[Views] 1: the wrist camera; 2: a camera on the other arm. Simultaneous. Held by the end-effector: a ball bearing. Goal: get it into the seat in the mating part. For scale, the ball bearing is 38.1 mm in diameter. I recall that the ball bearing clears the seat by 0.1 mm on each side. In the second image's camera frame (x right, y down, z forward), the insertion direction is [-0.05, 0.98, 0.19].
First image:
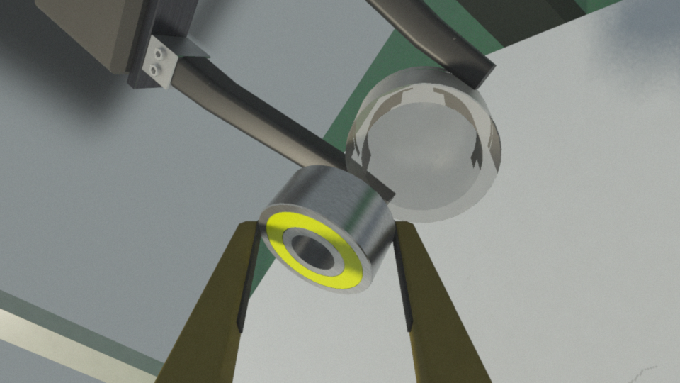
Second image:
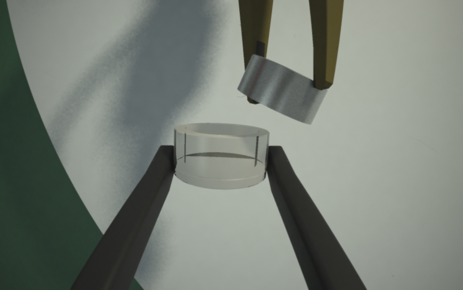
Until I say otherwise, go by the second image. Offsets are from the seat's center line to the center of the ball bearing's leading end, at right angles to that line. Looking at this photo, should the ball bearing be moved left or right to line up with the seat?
It should be moved left.
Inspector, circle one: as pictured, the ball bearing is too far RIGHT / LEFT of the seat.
Right
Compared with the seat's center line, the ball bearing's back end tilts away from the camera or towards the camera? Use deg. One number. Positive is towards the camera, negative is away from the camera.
6
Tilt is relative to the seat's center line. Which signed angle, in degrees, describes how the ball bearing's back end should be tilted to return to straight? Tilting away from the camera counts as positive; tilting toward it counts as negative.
+6°
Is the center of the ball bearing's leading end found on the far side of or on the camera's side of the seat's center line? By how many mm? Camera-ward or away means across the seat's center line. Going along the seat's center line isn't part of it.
camera's side, 12 mm
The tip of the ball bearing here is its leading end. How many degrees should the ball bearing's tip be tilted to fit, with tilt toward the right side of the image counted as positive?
21°
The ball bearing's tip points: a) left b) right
a
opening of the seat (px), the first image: [420, 160]
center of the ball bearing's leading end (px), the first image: [339, 212]
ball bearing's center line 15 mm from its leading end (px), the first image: [316, 247]
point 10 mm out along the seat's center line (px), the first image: [419, 174]
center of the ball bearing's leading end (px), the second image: [274, 105]
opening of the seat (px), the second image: [221, 128]
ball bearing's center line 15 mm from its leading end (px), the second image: [288, 76]
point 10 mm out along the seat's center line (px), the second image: [222, 109]
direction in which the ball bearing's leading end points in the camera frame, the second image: [-0.40, 0.87, 0.29]
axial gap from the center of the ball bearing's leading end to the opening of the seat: 14 mm
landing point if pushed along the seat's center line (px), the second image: [272, 135]
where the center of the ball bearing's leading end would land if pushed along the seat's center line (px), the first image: [346, 190]
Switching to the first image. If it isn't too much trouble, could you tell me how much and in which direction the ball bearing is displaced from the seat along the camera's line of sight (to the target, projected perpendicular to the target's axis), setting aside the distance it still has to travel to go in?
17 mm away from the camera
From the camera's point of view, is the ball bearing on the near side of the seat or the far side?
The far side.
